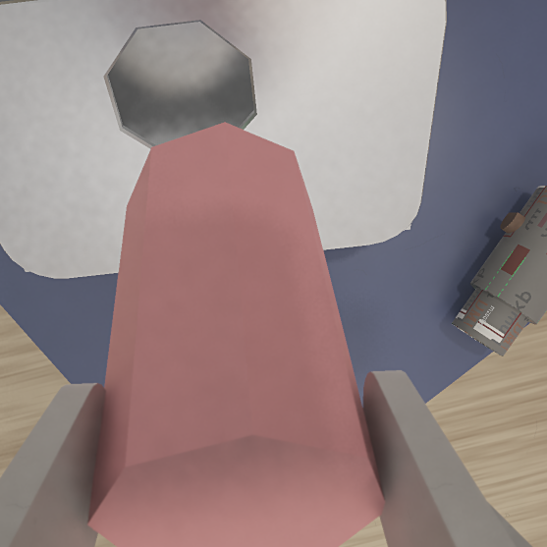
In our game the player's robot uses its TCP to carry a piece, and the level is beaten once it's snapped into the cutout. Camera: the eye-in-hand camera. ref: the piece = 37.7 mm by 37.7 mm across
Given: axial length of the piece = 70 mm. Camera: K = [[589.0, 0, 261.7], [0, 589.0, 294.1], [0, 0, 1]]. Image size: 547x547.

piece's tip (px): [221, 207]
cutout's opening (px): [182, 96]
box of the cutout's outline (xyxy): [109, 24, 253, 156]
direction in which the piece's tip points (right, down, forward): [-0.09, -0.70, 0.71]
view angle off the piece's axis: 36.4°
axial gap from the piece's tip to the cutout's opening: 50 mm
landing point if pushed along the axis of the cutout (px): [218, 92]
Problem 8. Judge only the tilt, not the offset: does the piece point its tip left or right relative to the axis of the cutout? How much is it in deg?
1.2° left
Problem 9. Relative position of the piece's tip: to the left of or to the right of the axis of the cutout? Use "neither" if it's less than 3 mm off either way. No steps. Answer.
right
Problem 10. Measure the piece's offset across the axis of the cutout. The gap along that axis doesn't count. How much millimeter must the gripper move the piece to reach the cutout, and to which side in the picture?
10 mm to the left
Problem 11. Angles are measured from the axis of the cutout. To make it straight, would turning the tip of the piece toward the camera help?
Yes
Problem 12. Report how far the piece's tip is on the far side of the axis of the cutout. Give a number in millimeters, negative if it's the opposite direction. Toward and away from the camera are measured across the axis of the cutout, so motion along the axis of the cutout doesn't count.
-2
